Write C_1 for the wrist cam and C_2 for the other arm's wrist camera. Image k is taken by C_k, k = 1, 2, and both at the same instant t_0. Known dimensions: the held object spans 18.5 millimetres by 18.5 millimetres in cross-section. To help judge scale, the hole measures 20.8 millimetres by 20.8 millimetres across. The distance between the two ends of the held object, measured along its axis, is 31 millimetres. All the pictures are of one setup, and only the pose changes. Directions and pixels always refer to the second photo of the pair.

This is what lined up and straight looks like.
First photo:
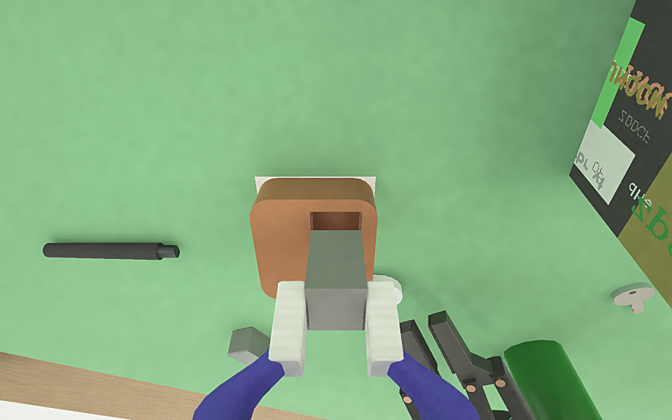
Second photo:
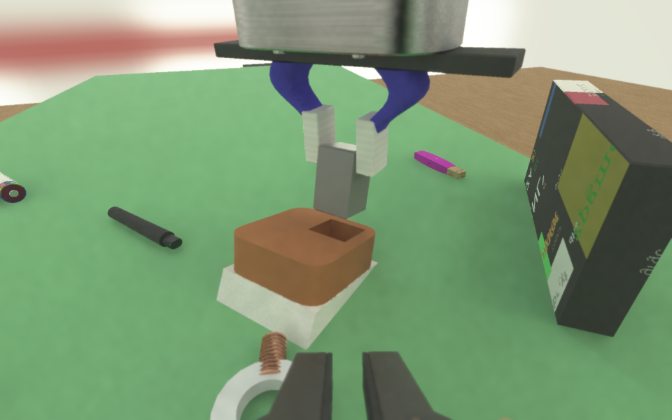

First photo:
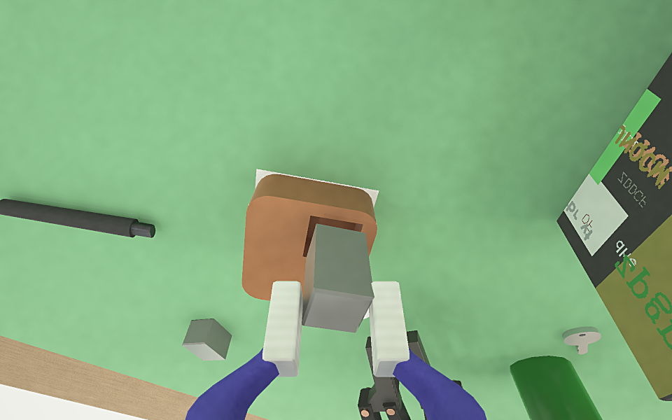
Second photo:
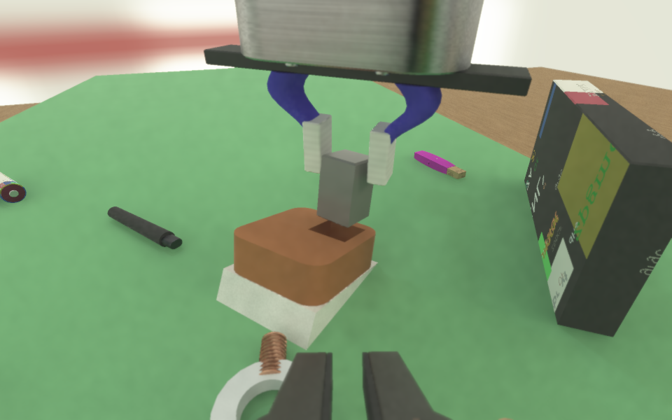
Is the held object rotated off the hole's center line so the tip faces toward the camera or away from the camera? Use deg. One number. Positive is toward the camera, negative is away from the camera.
-4.7
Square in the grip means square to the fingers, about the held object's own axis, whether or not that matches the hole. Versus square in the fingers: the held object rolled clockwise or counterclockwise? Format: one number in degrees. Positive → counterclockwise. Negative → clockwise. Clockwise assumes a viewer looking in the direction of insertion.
-14.9
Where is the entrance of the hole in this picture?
(337, 229)
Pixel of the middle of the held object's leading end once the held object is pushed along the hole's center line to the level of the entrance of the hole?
(341, 228)

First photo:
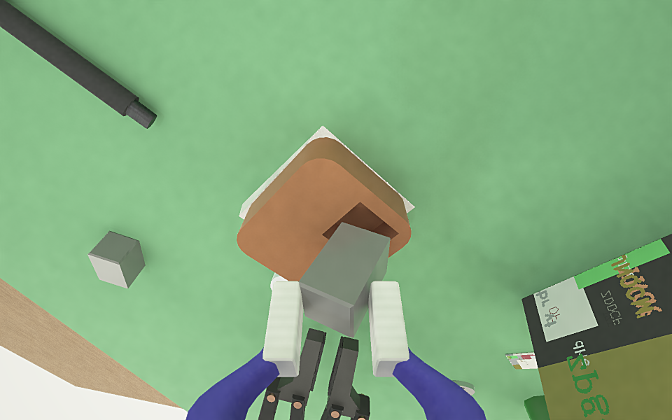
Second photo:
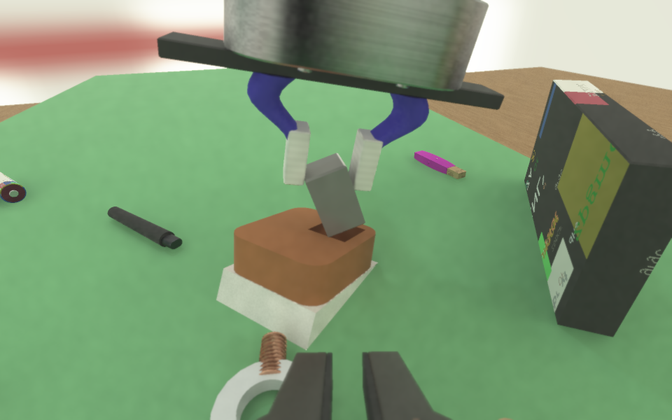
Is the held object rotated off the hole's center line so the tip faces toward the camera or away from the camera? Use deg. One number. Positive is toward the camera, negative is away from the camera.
-13.9
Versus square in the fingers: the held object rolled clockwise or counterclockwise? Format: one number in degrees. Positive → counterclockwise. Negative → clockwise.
2.1
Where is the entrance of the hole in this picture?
(337, 229)
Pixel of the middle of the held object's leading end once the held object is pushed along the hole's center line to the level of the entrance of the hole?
(342, 231)
